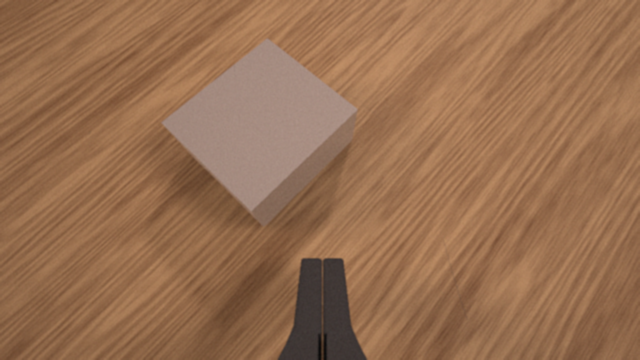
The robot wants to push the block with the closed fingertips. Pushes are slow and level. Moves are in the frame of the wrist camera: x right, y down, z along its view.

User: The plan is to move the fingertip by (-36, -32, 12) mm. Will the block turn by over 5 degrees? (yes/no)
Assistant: yes

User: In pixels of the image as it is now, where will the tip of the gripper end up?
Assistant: (240, 198)
